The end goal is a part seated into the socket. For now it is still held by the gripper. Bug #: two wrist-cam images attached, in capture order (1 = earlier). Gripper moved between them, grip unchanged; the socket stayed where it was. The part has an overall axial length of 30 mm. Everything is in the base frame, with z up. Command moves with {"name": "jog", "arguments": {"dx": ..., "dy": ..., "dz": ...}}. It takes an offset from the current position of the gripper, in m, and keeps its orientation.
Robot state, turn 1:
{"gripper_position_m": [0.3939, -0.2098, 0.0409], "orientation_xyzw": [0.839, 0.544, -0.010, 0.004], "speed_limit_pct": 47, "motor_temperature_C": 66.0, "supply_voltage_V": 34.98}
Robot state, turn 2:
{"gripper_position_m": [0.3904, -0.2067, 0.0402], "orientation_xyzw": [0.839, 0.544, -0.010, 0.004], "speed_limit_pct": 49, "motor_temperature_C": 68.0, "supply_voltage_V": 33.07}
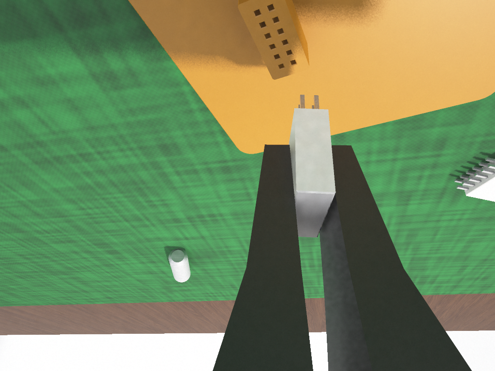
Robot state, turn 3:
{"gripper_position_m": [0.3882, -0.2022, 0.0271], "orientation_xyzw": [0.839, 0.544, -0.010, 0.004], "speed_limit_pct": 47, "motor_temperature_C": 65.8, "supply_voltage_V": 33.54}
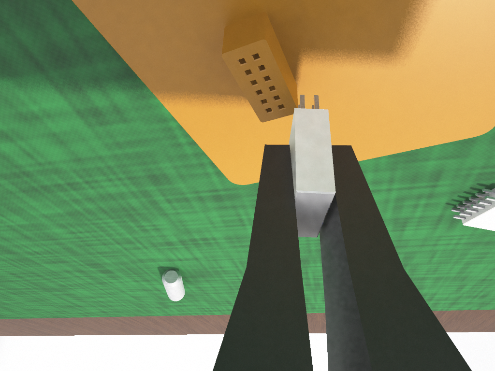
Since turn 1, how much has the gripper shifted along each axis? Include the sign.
[-0.0057, 0.0076, -0.0138]
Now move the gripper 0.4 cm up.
{"name": "jog", "arguments": {"dx": 0.0000, "dy": 0.0000, "dz": 0.0040}}
